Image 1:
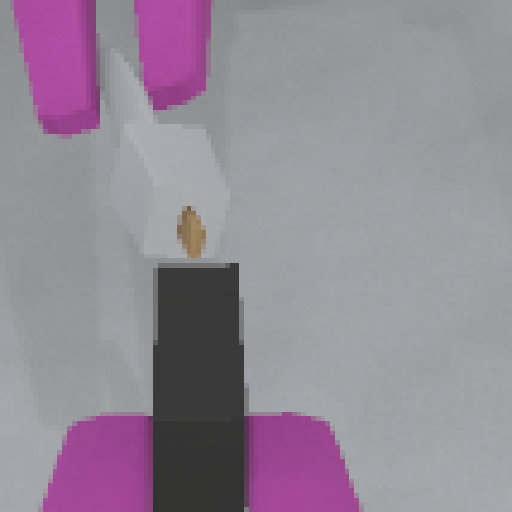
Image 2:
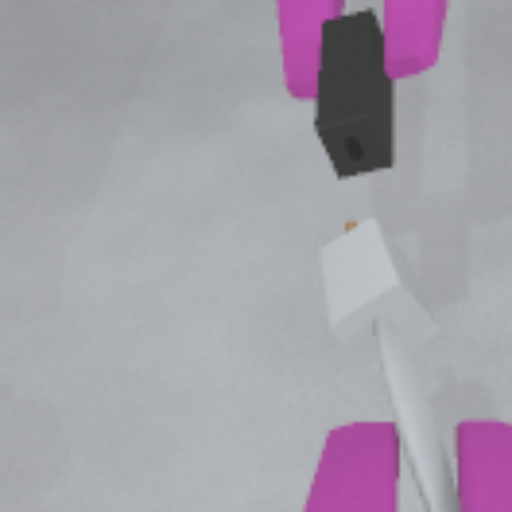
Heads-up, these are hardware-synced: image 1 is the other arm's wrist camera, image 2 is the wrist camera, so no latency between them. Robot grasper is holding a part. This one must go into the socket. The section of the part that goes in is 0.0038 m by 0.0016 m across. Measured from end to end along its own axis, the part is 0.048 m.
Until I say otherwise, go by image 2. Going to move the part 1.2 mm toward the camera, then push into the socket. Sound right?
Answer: No. Swing the part's back end 13 deg left and 5 deg away from the camera, pivoting on its tip. Roll it 12 deg clockwise, as seen from its back end. Then make that move, and guide it straight in.

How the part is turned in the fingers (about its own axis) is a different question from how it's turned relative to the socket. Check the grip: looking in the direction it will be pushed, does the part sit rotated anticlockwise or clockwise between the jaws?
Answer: It sits rotated anticlockwise between the jaws.

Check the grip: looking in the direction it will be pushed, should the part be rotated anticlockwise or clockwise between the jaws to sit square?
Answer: It should be rotated clockwise between the jaws.
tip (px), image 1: (197, 244)
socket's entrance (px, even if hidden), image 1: (198, 307)
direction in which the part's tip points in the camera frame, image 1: [0.25, 0.31, -0.92]
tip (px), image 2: (354, 229)
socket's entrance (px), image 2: (354, 148)
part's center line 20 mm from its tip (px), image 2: (390, 342)
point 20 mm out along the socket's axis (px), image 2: (349, 259)
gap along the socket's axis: 13.8 mm
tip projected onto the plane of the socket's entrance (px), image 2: (357, 155)
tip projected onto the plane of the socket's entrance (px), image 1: (197, 319)
